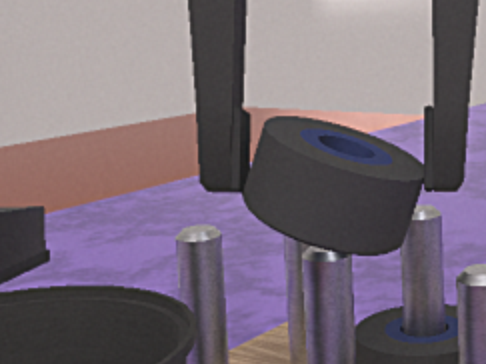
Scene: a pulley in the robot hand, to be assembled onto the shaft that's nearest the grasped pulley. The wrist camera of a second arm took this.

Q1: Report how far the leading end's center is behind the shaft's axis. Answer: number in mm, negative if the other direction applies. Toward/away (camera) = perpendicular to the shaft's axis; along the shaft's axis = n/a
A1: -0.3
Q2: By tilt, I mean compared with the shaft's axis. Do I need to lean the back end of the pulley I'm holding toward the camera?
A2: No.
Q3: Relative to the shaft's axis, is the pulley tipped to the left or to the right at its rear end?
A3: right
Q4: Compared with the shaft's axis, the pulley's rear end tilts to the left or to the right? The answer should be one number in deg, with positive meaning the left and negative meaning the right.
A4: -20
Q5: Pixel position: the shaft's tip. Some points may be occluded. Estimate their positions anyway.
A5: (326, 247)
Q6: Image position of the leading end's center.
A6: (323, 219)
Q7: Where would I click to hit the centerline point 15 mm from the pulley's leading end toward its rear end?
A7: (345, 149)
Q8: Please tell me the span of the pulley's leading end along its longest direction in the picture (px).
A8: 168 px
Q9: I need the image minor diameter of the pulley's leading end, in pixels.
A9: 55 px
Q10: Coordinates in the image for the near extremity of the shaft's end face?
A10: (326, 251)
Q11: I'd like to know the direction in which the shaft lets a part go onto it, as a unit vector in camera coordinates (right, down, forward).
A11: [0.04, 0.99, 0.10]
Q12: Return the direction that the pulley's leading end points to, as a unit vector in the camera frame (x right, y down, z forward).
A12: [-0.31, 0.94, 0.15]
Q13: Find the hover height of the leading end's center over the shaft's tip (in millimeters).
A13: 5.7 mm
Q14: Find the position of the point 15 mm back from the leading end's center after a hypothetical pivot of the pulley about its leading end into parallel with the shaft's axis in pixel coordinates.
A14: (319, 145)
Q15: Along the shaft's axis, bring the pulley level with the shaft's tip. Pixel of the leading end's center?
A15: (324, 247)
